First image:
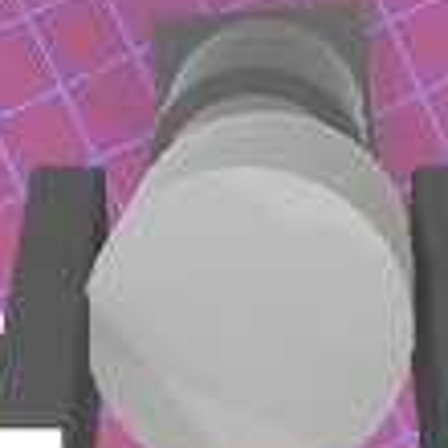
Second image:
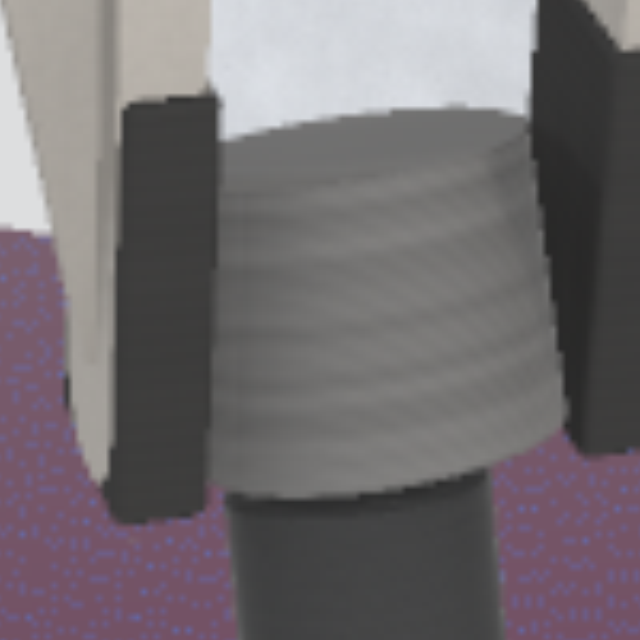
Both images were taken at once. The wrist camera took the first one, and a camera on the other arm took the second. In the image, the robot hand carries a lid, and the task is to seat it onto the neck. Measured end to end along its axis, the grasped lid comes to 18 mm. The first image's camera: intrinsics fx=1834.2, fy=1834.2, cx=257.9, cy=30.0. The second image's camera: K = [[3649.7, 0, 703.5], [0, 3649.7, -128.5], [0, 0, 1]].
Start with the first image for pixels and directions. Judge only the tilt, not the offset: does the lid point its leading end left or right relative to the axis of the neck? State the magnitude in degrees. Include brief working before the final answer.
Leading end at [267, 253]
10 mm back along its center line: [257, 292]
If it were straight, that would be at [264, 290]
The difference has a component of 6.9 px left
At about 13.92 px/mm, that's 6.9 / 13.92 = 0.5 mm
Its back end leans asin(0.5 / 10) = 3° that way, so its leading end points right
Answer: 3 deg right

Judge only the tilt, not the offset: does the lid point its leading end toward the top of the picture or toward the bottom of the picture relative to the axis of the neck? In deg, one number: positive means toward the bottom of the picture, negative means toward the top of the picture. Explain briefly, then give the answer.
Leading end at [267, 253]
10 mm back along its center line: [257, 292]
If it were straight, that would be at [264, 290]
The difference has a component of 2.4 px toward the bottom of the picture
At about 13.5 px/mm, that's 2.4 / 13.5 = 0.2 mm
Its back end leans asin(0.2 / 10) = 1° that way, so its leading end points toward the top of the picture
Answer: -1

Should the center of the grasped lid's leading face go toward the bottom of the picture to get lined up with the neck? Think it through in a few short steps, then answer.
Leading end at [267, 253], neck at [248, 235]
Gap along the axis ≈ 2.1 mm
Pushed straight on, it lands at [268, 245]
Its miss has a component of 10.6 px toward the bottom of the picture
Scale that way ≈ 12.42 px/mm
Offset = 10.6 / 12.42 = 0.9 mm
Answer: no

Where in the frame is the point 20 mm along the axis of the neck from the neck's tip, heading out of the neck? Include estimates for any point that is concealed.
[236, 310]

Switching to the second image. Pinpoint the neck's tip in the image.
[357, 478]

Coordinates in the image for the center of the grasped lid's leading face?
[383, 441]

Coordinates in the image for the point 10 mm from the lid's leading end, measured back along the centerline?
[361, 280]

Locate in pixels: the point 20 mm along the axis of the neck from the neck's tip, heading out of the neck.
[326, 152]

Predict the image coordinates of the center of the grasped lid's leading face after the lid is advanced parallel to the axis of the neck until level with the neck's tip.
[386, 476]
